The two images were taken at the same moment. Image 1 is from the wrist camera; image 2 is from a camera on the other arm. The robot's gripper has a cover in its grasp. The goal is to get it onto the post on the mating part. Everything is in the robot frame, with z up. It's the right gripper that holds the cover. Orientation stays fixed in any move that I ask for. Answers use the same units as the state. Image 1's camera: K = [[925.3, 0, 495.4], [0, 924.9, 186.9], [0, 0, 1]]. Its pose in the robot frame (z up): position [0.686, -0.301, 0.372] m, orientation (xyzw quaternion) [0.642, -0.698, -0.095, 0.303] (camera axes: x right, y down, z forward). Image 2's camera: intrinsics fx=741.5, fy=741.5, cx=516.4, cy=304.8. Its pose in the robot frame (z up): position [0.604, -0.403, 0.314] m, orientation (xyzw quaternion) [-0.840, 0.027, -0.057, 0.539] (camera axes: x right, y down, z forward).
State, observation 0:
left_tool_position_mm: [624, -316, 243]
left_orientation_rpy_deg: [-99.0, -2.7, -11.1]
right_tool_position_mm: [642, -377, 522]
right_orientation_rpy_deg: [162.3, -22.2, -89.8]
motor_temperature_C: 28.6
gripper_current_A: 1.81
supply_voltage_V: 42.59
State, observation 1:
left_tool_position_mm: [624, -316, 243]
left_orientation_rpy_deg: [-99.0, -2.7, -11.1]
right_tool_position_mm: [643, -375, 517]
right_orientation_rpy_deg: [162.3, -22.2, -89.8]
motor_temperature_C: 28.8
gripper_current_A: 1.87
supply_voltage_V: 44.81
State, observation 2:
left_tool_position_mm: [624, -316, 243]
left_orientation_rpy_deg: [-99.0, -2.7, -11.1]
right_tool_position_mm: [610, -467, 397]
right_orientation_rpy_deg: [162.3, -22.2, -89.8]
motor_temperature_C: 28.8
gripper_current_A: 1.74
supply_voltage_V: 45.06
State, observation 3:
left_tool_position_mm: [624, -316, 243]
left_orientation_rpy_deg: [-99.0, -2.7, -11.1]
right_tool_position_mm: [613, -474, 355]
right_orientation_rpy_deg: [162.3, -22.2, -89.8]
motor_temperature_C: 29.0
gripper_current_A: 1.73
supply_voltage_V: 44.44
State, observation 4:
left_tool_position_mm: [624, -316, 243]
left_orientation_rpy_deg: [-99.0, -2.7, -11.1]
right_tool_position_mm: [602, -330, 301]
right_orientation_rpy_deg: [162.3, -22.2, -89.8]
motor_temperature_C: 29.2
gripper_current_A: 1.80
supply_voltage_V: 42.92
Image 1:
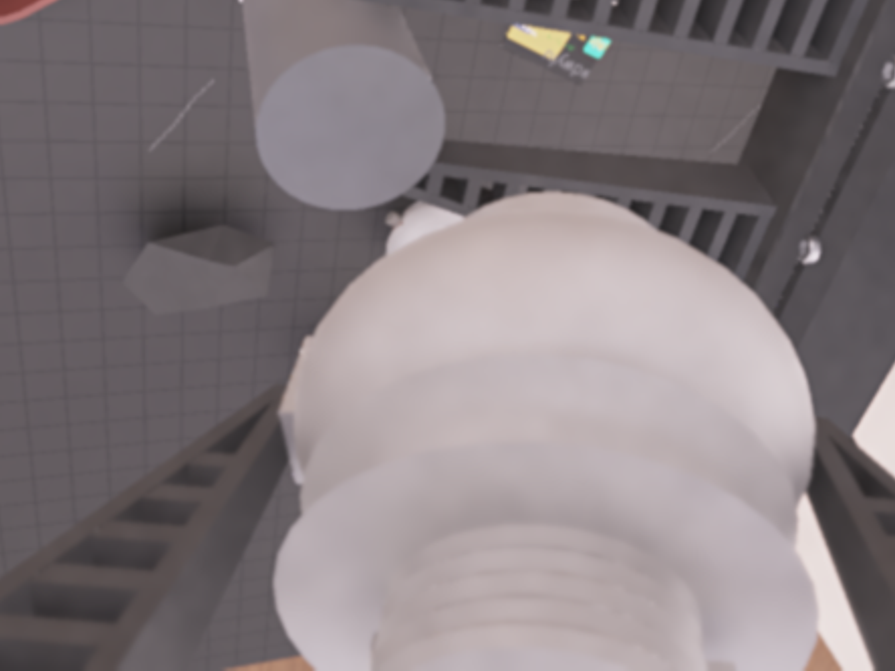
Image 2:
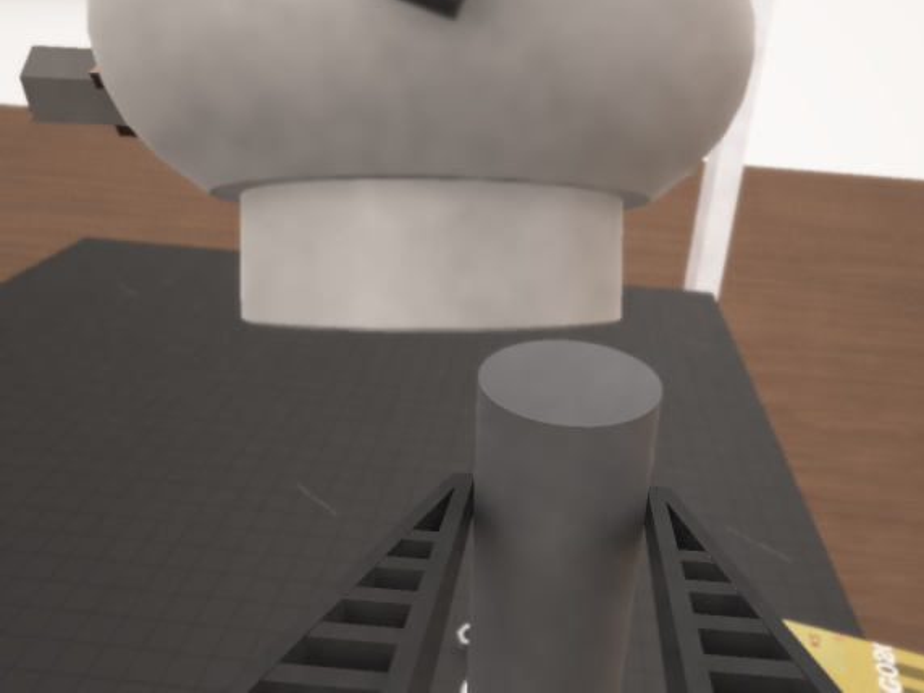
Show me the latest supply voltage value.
42.92 V
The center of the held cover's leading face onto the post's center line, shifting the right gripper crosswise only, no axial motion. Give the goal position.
[621, -307, 300]
